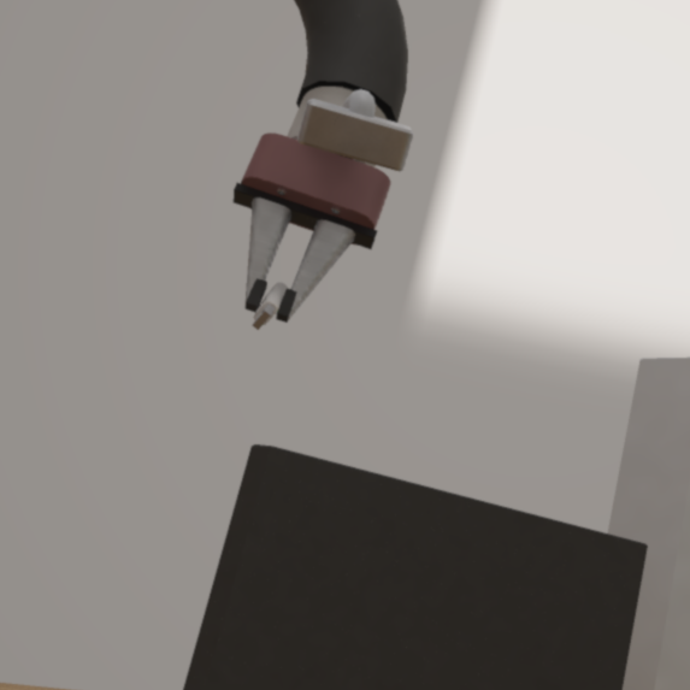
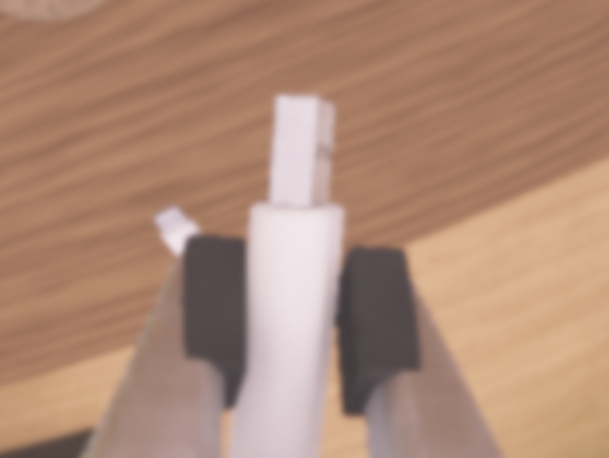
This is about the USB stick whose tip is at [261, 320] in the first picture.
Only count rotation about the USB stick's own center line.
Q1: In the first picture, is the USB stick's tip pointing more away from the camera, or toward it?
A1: Toward
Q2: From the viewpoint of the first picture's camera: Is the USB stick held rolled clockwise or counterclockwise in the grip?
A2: Clockwise
